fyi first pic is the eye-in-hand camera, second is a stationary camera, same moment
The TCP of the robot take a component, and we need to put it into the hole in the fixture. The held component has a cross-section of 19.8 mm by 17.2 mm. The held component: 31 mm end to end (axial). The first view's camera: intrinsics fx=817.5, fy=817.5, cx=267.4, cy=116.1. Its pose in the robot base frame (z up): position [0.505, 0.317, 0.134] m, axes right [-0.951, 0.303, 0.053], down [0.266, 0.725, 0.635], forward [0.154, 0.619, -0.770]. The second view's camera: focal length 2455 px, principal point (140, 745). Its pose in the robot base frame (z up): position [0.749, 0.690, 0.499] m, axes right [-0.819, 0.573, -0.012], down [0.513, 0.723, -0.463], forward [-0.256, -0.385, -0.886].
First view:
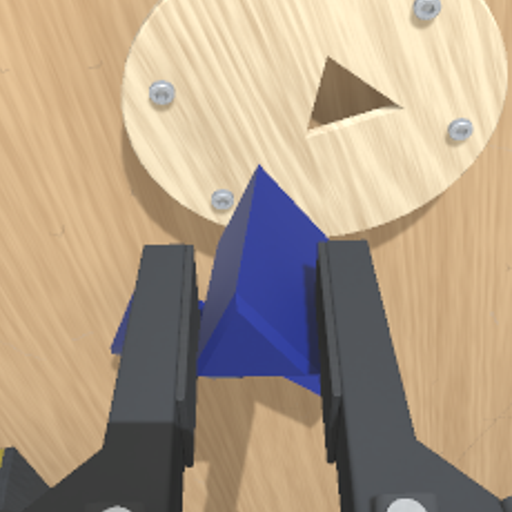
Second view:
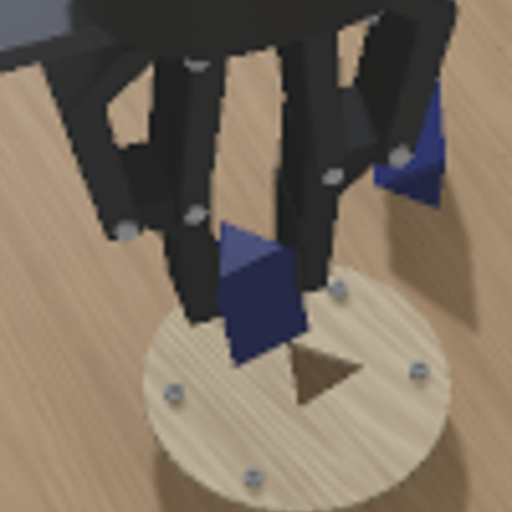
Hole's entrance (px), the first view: (345, 102)
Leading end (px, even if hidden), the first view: (269, 212)
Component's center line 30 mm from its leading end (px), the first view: (248, 350)
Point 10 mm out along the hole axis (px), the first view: (352, 135)
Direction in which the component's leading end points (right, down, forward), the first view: [0.10, -0.56, 0.82]
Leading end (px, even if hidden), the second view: (262, 337)
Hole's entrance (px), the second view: (316, 371)
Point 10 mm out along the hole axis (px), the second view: (319, 346)
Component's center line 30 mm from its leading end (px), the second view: (242, 252)
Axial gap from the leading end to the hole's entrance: 24.9 mm
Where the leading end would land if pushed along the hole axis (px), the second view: (258, 400)
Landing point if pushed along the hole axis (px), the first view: (262, 120)
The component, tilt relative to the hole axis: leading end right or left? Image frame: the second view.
Right
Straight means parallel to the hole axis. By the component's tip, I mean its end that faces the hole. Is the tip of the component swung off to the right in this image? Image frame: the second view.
Yes.
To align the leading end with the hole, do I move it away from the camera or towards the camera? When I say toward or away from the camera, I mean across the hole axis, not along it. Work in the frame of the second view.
Away
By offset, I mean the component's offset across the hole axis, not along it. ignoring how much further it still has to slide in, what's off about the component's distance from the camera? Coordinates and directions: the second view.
it's too close
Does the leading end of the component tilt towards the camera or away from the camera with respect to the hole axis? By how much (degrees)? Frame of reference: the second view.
Towards, 2 deg
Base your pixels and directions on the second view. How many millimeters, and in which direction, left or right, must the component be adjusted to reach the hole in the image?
13.6 mm, right
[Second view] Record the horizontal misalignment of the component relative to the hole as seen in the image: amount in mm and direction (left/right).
13.6 mm left
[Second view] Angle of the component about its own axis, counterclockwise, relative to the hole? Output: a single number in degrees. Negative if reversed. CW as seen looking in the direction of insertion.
-11
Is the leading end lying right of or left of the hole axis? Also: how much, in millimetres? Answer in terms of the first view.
Left, 16.5 mm
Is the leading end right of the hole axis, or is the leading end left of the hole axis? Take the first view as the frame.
Left
